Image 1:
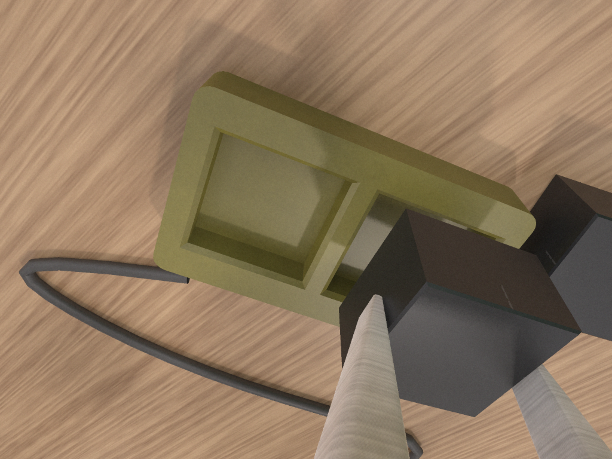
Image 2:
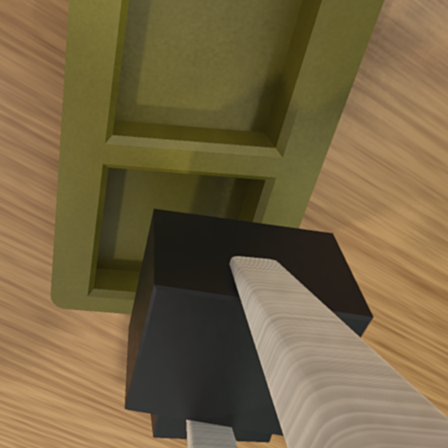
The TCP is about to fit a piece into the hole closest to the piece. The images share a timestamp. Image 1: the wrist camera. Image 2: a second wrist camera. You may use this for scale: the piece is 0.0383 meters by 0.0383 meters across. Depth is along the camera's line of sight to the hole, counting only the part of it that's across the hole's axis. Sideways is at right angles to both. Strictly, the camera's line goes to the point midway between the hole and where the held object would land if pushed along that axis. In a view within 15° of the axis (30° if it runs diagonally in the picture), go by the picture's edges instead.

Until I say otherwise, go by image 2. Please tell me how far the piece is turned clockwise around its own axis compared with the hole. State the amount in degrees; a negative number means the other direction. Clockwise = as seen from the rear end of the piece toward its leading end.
1

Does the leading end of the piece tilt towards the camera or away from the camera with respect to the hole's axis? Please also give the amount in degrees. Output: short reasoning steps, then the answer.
If it were straight, the piece would be seen about 41° from end-on
It's seen about 43° from end-on
Its rear end leans 43 - 41 = 2° away from the camera, so its leading end points towards the camera
So: 2 deg towards

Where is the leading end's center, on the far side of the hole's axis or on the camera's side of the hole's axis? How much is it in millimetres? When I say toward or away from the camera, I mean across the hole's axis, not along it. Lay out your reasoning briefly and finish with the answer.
Image 2: leading end at (219,283), hole at (173,242)
Image 1: leading end at (431,281), hole at (407,268)
Let g be the gap along the axis, d the offset away from image 2's camera, and s the offset to the right in image 2
s ≈ 8.1 mm
In image 2 it looks 12.0 mm out along the axis: 0.58 g + 0.81 d - 0.04 s = 12.0
In image 1 it looks 5.3 mm across the axis (right is positive): 0.96 d + 0.27 s = 5.3
Solving: g = 16.7 mm, d = 3.2 mm
So: 3.2 mm to the far side

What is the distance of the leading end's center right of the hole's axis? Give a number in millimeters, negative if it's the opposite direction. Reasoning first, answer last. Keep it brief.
Leading end at (219,283), hole at (173,242)
Gap along the axis ≈ 16.6 mm
Pushed straight in, it lands at (206,243)
Its miss has a component of 30.9 px right
Scale that way ≈ 3.82 px/mm
Offset = 30.9 / 3.82 = 8.1 mm
So: 8.1

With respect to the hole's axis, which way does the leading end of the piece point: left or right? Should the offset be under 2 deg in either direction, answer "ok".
Right

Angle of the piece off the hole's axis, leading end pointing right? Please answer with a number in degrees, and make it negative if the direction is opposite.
6
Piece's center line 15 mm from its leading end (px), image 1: (444,324)
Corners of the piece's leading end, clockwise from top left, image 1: (406,209), (531,254), (450,337), (341,305)
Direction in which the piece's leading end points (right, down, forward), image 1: [0.02, -0.62, 0.79]
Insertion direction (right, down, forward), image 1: [0.05, -0.53, 0.85]
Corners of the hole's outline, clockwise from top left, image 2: (108,170), (267,183), (229,303), (93,292)
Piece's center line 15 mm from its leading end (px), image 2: (227,330)
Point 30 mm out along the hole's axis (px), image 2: (192,320)
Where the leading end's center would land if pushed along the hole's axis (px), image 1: (420,247)

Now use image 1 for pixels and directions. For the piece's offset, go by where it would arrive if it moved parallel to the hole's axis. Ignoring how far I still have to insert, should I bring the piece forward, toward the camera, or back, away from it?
I should bring it back.

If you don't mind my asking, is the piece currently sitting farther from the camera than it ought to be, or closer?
closer

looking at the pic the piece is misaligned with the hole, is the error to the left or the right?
to the right

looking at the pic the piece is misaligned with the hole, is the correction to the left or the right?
to the left

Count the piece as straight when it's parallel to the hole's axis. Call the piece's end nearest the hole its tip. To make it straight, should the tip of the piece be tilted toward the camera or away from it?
The tip should be tilted 6° away from the camera.

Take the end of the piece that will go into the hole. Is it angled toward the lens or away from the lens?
Toward the lens
